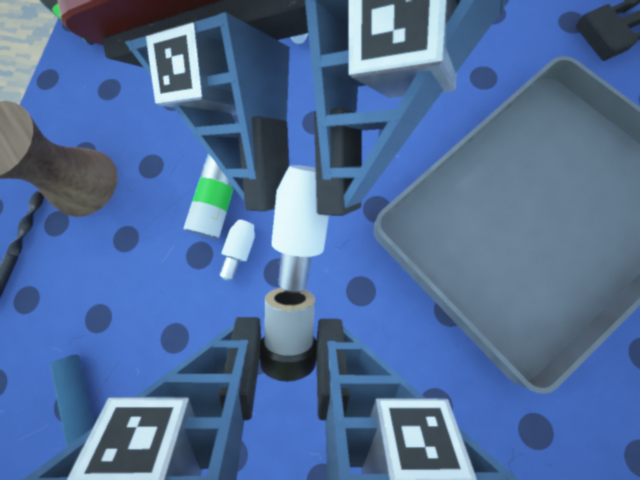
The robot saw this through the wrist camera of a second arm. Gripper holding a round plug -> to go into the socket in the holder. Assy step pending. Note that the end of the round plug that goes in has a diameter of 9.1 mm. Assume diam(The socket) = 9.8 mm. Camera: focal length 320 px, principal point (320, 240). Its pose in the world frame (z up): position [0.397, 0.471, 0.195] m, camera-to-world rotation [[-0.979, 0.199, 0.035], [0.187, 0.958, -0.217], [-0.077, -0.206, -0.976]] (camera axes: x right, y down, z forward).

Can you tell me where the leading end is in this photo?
(292, 288)
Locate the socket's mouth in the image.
(290, 298)
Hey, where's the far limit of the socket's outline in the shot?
(290, 290)
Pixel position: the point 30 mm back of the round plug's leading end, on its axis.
(304, 192)
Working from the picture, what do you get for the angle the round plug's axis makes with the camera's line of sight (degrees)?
62°
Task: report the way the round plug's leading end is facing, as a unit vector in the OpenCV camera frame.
[-0.14, 0.93, 0.33]
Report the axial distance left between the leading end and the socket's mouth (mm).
2 mm
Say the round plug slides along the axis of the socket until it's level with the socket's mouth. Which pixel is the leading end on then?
(292, 295)
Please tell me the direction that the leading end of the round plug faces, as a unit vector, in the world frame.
[0.34, 0.80, -0.50]
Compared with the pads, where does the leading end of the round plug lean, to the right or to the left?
Left
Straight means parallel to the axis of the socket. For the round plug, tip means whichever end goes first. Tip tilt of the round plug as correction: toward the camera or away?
As correction, the tip should be tilted 3° toward the camera.
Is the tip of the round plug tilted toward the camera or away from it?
away
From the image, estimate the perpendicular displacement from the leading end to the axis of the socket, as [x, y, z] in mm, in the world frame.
[0.5, 0.8, 1.7]
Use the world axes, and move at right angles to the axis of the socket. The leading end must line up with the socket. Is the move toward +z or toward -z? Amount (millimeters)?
+z, 2 mm
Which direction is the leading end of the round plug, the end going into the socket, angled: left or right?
left
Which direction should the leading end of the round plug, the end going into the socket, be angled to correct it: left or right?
right
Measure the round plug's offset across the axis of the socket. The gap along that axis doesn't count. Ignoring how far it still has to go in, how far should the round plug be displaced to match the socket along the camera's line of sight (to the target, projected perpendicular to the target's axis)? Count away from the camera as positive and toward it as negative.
-2 mm
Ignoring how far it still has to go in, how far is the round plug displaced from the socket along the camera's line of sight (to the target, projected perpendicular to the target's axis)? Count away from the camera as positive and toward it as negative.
+2 mm
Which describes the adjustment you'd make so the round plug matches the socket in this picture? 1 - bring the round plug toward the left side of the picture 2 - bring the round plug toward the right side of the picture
1
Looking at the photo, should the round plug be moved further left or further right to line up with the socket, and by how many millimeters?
Further left, 1 mm
